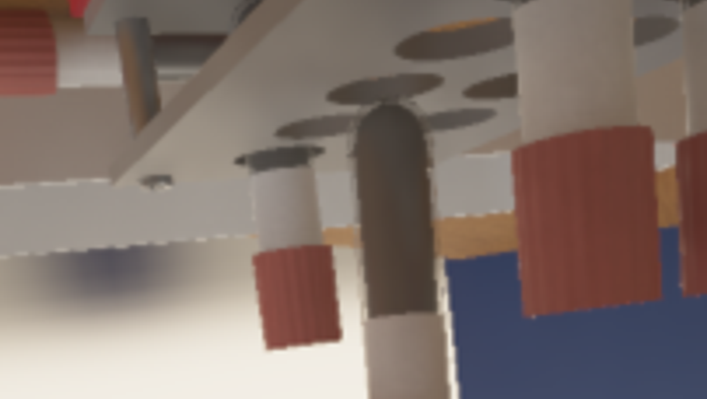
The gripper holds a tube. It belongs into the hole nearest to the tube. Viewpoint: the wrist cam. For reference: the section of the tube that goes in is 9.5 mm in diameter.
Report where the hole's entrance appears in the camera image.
[384, 89]

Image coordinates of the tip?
[386, 96]

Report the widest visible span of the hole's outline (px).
120

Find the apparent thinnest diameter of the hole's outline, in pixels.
27

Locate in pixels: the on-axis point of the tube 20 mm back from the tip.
[400, 286]

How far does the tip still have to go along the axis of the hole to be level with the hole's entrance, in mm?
2 mm

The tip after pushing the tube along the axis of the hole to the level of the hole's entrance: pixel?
[384, 80]

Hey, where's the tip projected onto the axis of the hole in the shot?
[386, 105]

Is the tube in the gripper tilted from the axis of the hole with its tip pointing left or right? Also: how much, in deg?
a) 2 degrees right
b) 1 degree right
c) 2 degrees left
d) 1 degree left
a

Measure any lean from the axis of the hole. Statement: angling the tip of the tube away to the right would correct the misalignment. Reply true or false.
false

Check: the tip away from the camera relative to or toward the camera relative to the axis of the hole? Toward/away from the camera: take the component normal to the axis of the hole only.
toward

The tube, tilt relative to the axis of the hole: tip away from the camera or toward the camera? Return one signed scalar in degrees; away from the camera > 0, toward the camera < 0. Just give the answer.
+3
